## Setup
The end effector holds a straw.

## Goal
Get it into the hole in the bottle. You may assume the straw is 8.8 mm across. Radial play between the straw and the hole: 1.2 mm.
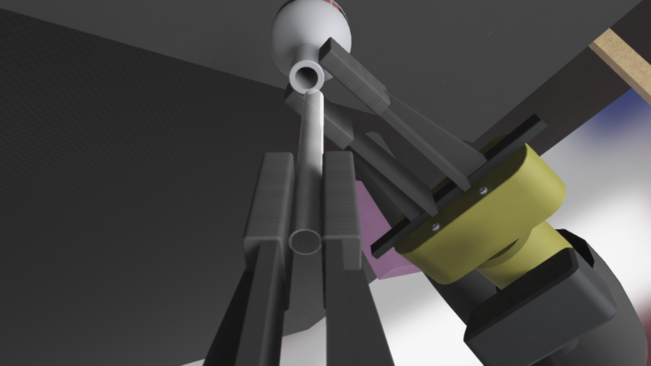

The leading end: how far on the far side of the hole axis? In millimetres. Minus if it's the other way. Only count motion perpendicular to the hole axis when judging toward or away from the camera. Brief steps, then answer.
Leading end at (313, 98), hole at (306, 78)
Gap along the axis ≈ 18.0 mm
Pushed straight in, it lands at (314, 84)
Its miss has a component of 5.2 px further from the camera
Scale that way ≈ 2.01 px/mm
Offset = 5.2 / 2.01 = 2.6 mm
Answer: 2.6

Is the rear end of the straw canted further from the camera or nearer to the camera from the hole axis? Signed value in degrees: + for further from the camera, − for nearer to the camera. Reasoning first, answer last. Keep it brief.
Leading end at (313, 98)
50 mm back along its center line: (310, 151)
If it were straight, that would be at (310, 151)
The difference has a component of 0.0 px nearer to the camera
At about 2.49 px/mm, that's 0.0 / 2.49 = 0.0 mm
Its rear end leans asin(0.0 / 50) = 0° that way
Answer: 0

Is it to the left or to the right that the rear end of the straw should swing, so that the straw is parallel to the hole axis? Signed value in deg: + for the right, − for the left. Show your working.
Leading end at (313, 98)
50 mm back along its center line: (310, 151)
If it were straight, that would be at (310, 151)
The difference has a component of 0.0 px to the right
At about 2.83 px/mm, that's 0.0 / 2.83 = 0.0 mm
Its rear end leans asin(0.0 / 50) = 0° that way
Answer: 0

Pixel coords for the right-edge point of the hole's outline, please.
(318, 79)

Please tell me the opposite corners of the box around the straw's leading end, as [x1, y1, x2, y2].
[303, 88, 323, 107]

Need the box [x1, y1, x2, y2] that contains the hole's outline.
[294, 66, 318, 89]

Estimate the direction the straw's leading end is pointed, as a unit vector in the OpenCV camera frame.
[0.00, -0.54, 0.84]

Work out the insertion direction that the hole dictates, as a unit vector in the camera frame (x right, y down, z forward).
[0.00, -0.54, 0.84]

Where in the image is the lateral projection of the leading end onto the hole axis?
(305, 91)
